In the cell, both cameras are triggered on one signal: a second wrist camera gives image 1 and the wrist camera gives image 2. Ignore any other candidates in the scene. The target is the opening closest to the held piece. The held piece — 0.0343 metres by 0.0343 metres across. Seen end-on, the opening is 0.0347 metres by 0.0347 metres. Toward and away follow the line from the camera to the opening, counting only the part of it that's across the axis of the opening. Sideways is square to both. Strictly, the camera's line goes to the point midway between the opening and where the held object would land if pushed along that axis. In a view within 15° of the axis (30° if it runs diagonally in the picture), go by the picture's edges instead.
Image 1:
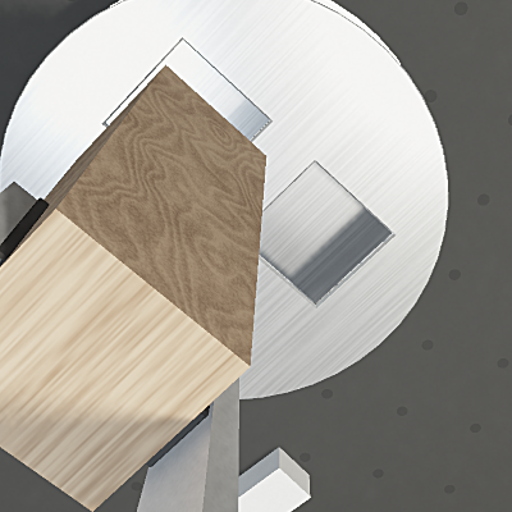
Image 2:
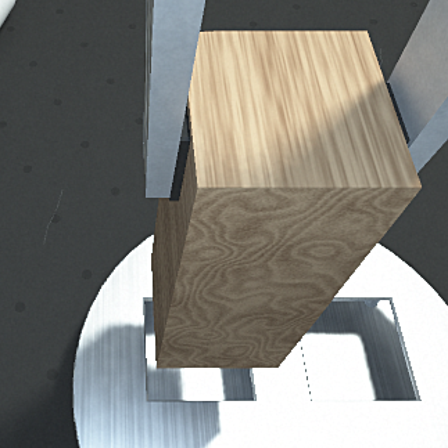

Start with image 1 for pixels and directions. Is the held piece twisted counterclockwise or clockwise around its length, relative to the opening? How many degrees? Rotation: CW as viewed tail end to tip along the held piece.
0 deg
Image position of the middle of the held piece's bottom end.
(172, 157)
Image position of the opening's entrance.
(187, 122)
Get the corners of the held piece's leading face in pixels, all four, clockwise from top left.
(165, 64), (266, 155), (177, 244), (76, 159)
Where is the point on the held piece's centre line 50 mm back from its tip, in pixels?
(135, 237)
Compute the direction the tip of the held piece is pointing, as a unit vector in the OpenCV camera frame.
[-0.03, -0.31, 0.95]
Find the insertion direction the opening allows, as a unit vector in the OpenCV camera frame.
[-0.03, -0.31, 0.95]
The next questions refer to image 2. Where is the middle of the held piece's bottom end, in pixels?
(211, 310)
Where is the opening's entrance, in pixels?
(197, 346)
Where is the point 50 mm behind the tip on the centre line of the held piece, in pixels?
(241, 229)
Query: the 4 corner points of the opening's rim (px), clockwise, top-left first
(144, 298), (241, 298), (254, 399), (148, 399)
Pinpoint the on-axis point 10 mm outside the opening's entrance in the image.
(200, 337)
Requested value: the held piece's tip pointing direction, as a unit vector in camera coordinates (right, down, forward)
[0.00, 0.57, 0.82]
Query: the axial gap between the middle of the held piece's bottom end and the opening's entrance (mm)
33.6 mm
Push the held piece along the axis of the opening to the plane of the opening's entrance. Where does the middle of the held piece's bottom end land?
(197, 346)
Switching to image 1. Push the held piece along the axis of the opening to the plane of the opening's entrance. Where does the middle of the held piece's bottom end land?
(187, 122)
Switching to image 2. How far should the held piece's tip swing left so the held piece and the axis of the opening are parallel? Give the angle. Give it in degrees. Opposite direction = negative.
0
